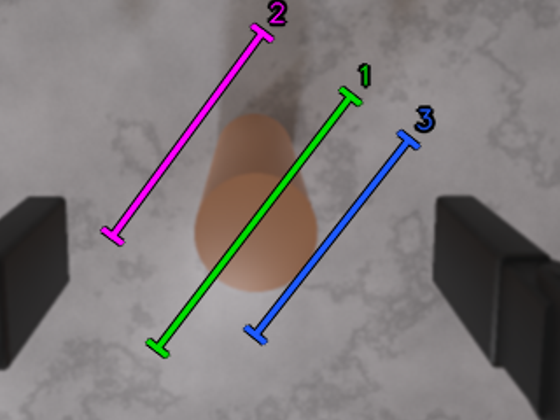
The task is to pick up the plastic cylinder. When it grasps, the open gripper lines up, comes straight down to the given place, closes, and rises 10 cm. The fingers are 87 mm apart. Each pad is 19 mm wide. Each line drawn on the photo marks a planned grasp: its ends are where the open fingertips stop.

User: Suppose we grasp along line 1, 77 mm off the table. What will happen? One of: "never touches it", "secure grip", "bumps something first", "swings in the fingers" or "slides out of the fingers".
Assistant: secure grip
